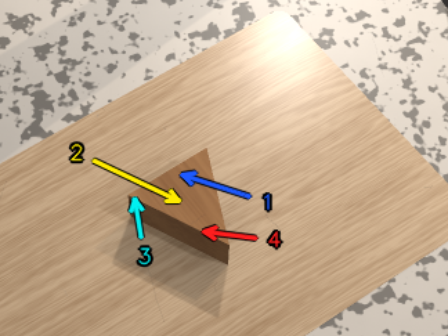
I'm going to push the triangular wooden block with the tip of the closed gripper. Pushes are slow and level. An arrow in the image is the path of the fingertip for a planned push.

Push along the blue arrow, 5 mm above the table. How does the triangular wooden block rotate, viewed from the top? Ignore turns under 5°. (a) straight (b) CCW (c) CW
b
